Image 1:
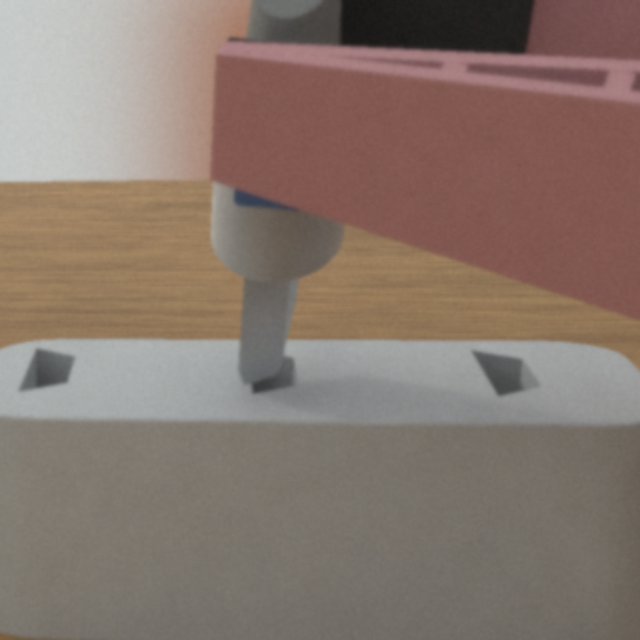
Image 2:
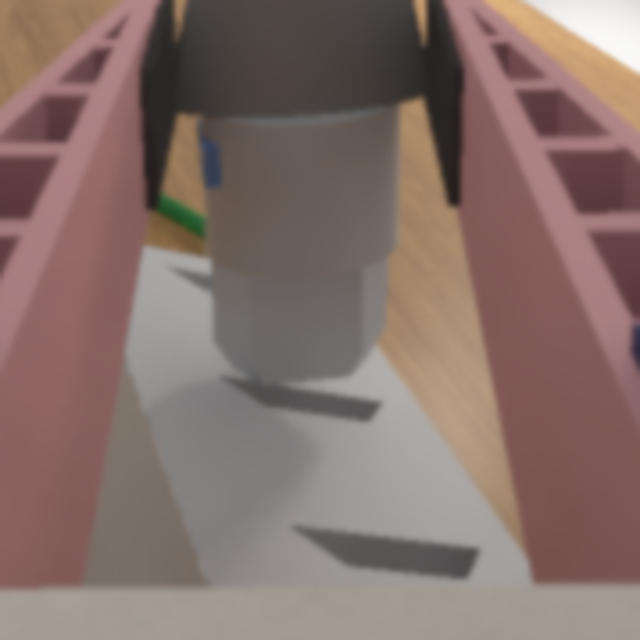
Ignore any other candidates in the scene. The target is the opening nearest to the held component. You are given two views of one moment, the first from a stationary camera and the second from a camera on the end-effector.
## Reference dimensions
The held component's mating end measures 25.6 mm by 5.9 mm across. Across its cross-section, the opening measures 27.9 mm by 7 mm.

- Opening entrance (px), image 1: (273, 370)
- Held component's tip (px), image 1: (268, 349)
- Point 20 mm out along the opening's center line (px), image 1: (277, 241)
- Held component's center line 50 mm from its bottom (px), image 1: (292, 42)
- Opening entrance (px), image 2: (309, 401)
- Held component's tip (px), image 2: (304, 372)
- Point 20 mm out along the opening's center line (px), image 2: (356, 278)
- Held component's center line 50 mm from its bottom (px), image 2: (300, 49)
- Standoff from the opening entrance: 3.9 mm
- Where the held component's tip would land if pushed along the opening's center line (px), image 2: (295, 396)
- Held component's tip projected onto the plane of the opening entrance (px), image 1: (267, 373)
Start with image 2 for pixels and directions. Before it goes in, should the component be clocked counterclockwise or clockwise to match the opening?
counterclockwise
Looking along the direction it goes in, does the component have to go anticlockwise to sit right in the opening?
Yes
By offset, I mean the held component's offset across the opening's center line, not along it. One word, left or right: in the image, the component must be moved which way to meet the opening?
right
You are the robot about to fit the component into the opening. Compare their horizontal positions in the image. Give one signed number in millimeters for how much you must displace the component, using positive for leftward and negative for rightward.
-2.2 mm
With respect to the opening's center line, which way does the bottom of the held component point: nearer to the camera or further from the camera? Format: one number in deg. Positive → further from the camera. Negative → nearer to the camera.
12
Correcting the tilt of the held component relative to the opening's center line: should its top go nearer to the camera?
No
